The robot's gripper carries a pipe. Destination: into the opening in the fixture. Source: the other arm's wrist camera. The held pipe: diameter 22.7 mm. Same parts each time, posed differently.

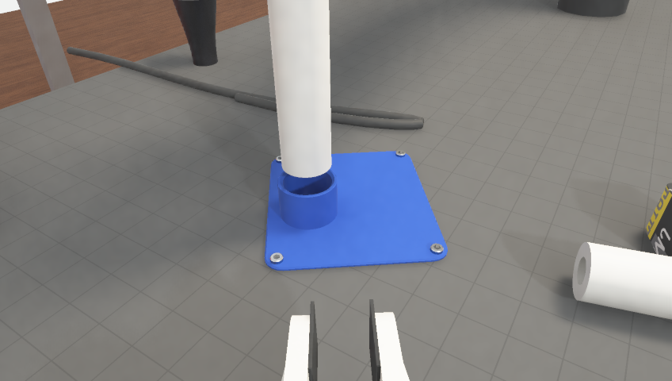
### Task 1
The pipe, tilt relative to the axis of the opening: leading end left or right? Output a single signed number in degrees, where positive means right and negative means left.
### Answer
0.0
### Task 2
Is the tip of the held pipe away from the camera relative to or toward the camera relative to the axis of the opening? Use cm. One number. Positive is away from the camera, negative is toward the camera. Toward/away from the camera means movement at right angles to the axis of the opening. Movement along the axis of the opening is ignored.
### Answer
0.01
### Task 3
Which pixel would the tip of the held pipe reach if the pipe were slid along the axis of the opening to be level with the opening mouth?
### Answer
(307, 179)
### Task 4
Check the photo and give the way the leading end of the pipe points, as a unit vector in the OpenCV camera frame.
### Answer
[0.01, 0.82, 0.57]

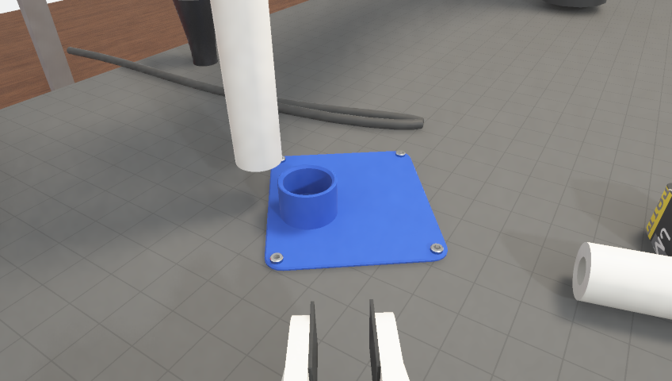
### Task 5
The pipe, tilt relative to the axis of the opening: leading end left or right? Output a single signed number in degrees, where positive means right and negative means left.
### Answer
0.1
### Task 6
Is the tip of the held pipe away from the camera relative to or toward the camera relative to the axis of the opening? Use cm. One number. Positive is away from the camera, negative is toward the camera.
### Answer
1.82
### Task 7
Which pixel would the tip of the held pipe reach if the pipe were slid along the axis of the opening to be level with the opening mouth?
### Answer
(259, 163)
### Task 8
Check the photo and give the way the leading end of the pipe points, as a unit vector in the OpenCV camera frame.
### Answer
[0.01, 0.82, 0.57]

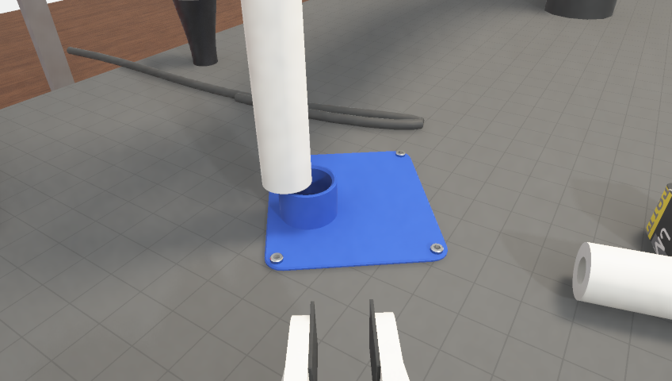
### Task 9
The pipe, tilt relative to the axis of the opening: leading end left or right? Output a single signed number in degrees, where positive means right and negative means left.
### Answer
0.3
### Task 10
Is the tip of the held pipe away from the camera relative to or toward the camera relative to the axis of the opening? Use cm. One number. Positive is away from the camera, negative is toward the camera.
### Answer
-0.22
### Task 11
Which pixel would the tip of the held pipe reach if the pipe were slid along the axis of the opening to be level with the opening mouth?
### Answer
(287, 183)
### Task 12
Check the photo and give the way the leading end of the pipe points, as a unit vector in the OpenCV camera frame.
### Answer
[0.02, 0.86, 0.50]

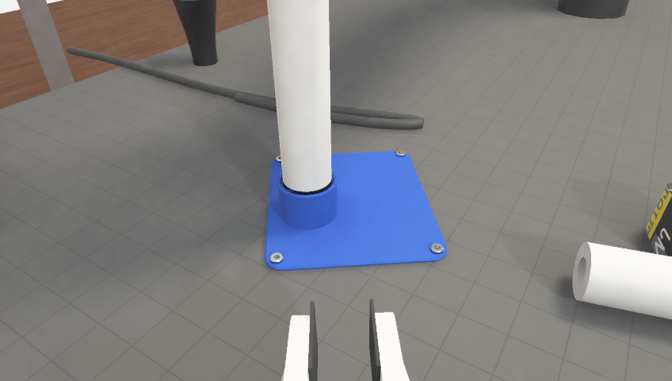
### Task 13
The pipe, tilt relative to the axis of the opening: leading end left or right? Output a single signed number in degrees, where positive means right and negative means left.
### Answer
0.0
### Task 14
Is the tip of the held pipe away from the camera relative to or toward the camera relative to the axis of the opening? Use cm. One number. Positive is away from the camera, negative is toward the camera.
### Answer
0.00
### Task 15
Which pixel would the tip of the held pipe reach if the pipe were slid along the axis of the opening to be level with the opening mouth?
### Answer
(307, 179)
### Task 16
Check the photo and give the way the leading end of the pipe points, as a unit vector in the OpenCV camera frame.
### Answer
[0.01, 0.82, 0.57]

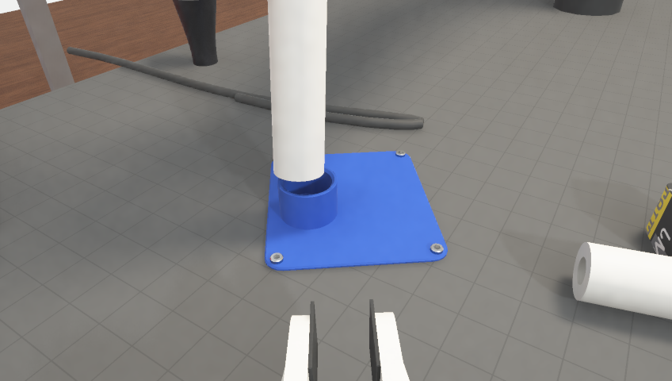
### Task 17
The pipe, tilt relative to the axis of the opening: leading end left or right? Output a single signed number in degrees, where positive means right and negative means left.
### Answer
-2.8
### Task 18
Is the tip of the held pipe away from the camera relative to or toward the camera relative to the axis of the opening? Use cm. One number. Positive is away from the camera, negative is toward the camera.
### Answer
-0.39
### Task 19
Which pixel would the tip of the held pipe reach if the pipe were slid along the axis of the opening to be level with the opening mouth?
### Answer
(299, 184)
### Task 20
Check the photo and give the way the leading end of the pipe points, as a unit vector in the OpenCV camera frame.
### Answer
[-0.03, 0.90, 0.44]

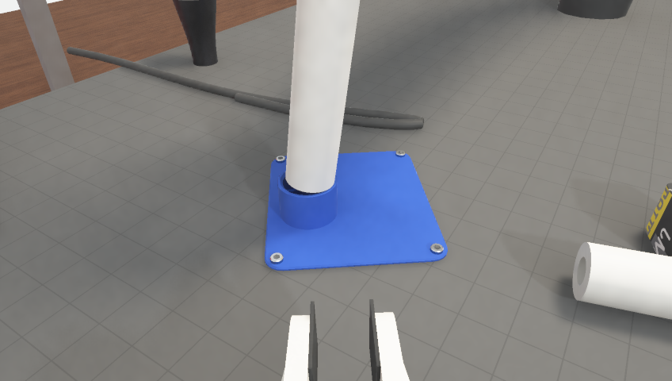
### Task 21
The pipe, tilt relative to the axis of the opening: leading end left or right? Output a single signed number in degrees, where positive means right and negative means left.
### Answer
-7.1
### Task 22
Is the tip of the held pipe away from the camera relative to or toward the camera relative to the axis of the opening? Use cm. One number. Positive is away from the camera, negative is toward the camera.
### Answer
-0.14
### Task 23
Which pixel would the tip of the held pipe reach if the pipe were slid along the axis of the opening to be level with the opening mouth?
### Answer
(310, 180)
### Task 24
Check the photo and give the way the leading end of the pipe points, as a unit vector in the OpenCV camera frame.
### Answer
[-0.12, 0.80, 0.58]

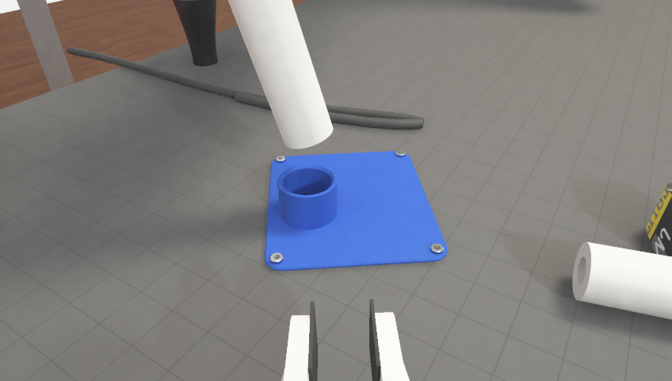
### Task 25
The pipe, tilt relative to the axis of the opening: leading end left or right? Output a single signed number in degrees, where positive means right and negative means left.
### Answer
15.6
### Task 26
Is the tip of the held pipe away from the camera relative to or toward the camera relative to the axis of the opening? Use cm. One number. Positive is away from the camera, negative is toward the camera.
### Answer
0.39
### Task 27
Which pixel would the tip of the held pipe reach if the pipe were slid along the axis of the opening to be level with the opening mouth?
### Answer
(310, 174)
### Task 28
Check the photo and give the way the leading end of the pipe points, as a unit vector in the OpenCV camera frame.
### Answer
[0.28, 0.80, 0.54]

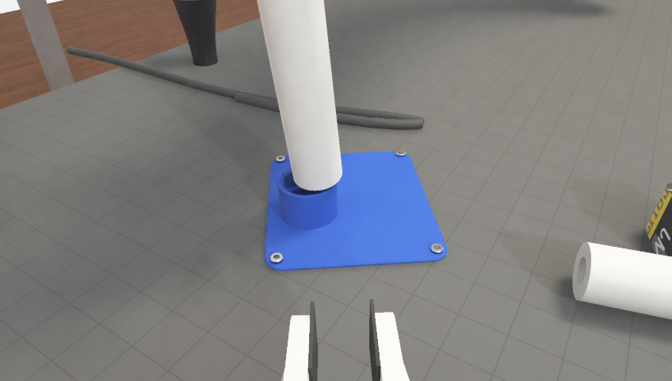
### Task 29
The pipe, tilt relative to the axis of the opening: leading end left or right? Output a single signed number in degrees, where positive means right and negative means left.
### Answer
5.3
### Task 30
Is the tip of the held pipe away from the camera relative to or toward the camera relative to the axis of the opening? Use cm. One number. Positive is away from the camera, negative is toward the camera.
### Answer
-0.12
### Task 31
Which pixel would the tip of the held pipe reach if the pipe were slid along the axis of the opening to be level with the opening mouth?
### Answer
(318, 180)
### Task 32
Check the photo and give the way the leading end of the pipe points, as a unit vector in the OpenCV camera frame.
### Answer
[0.09, 0.73, 0.68]
